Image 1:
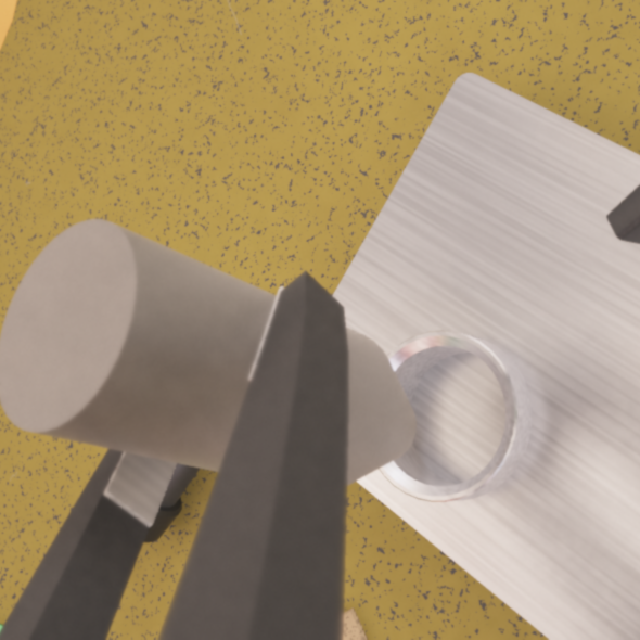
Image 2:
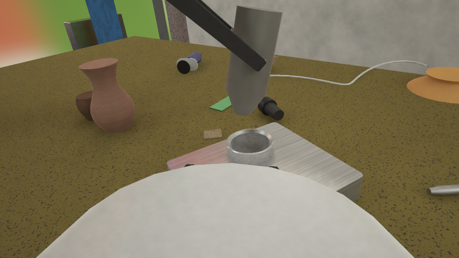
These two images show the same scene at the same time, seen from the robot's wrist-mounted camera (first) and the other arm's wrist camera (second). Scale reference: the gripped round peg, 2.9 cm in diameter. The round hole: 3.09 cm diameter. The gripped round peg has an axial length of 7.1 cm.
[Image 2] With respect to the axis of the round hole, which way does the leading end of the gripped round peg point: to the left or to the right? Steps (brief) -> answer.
Leading end at (242, 112)
50 mm back along its center line: (253, 43)
If it were straight, that would be at (237, 43)
The difference has a component of 16.6 px to the right
At about 1.53 px/mm, that's 16.6 / 1.53 = 10.8 mm
Its tail end leans asin(10.8 / 50) = 12° that way, so its leading end points to the left
Answer: Left

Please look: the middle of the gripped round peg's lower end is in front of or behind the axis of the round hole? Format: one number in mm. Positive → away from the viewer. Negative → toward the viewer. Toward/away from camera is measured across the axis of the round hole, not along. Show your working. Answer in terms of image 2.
Image 2: leading end at (242, 112), round hole at (249, 140)
Image 1: leading end at (390, 429), round hole at (436, 414)
Let g be the gap along the axis, d the offset away from image 2's camera, and s the offset to the right in image 2
s ≈ -4.5 mm
In image 2 it looks 20.7 mm out along the axis: 0.85 g + 0.53 d + 0.01 s = 20.7
In image 1 it looks 3.6 mm across the axis (down is positive): 0.52 d - 0.85 s = 3.6
Solving: g = 24.7 mm, d = -0.4 mm
Answer: -0.4

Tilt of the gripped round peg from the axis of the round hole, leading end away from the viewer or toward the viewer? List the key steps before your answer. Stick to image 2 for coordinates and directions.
If it were straight, the gripped round peg would be seen about 64° from end-on
It's seen about 68° from end-on
Its tail end leans 68 - 64 = 4° away from the viewer, so its leading end points toward the viewer
Answer: Toward

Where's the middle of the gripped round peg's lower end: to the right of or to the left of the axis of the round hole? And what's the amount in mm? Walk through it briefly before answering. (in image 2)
Leading end at (242, 112), round hole at (249, 140)
Gap along the axis ≈ 24.6 mm
Pushed straight in, it lands at (244, 140)
Its miss has a component of 5.7 px to the left
Scale that way ≈ 1.29 px/mm
Offset = 5.7 / 1.29 = 4.4 mm
Answer: 4.4 mm left
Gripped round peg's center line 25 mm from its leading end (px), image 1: (302, 400)
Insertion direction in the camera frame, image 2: [0.08, 0.87, 0.49]
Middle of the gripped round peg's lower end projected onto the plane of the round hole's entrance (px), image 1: (445, 432)
